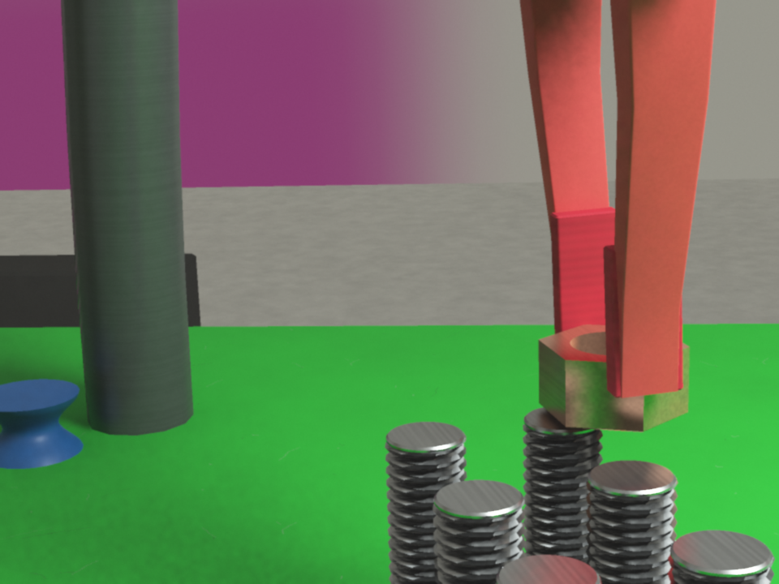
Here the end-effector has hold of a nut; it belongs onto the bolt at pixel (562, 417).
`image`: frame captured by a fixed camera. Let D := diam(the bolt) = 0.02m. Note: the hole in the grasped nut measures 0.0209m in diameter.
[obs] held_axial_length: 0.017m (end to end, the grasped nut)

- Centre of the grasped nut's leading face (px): (612, 408)
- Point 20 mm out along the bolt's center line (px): (562, 340)
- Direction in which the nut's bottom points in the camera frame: [0.03, 0.97, 0.24]
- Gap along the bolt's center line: 1.0 mm
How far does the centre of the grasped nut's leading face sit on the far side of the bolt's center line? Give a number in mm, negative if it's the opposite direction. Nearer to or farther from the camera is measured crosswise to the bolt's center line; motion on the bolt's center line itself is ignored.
4.3
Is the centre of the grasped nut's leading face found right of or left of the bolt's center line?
Right
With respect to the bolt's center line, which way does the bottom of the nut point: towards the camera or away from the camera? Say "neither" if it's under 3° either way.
neither
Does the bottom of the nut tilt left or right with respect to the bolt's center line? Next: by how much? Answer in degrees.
0°
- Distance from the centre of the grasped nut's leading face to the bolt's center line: 13.0 mm
